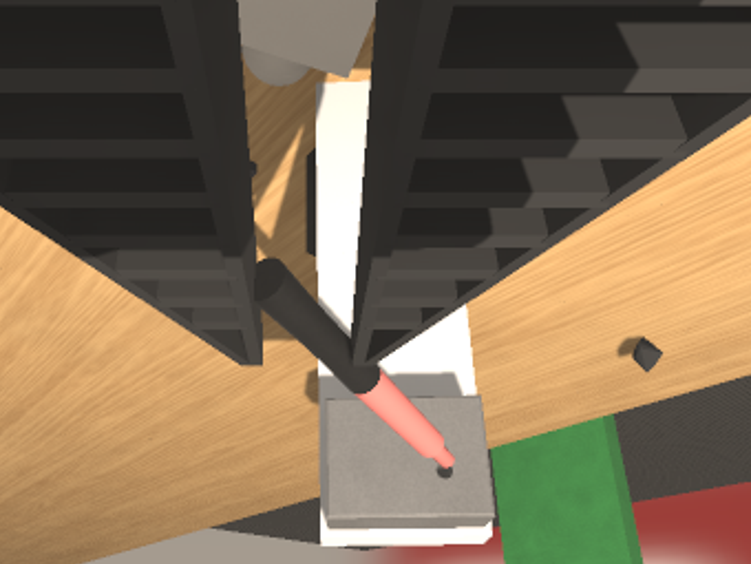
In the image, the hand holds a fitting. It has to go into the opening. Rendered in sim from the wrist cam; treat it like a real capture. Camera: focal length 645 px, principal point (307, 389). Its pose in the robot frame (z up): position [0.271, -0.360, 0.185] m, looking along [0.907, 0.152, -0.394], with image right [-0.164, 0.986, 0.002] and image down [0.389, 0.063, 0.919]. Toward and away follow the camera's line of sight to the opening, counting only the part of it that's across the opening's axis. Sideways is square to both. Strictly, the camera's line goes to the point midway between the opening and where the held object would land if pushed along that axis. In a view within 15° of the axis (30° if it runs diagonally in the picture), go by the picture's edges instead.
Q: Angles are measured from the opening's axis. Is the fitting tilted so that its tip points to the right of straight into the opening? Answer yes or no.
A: yes

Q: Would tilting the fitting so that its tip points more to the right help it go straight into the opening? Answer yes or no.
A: no

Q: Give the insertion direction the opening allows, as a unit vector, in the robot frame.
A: [0.98, 0.22, 0.00]

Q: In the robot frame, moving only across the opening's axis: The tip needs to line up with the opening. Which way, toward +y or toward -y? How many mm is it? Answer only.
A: 0 mm

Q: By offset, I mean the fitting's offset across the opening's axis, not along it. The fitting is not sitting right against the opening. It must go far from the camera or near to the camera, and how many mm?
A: Near to the camera, by 1 mm.

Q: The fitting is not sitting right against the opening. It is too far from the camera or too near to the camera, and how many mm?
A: Too far from the camera, by 1 mm.

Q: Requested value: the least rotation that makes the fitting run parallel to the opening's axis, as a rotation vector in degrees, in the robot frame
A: [0, 2, -25]

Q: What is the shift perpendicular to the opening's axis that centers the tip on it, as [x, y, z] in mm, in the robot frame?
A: [0.0, 0.1, 1.2]

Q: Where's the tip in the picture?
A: (446, 460)

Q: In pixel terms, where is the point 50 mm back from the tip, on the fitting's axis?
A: (358, 373)

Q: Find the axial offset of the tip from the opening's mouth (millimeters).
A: 5 mm

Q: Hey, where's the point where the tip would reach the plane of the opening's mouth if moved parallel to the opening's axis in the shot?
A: (444, 465)
